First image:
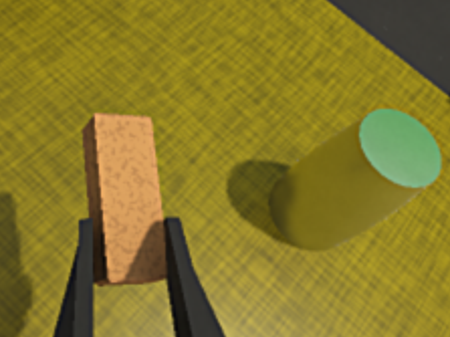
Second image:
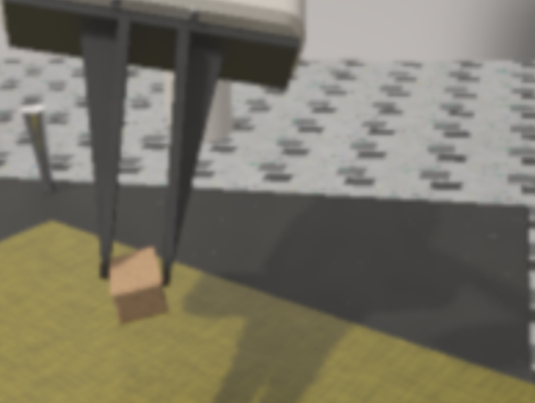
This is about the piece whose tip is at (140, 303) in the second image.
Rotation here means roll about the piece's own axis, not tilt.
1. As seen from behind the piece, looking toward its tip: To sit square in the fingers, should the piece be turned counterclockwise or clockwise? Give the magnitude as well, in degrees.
Counterclockwise, 20 degrees

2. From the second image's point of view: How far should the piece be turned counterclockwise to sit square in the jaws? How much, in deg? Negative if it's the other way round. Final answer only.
-20
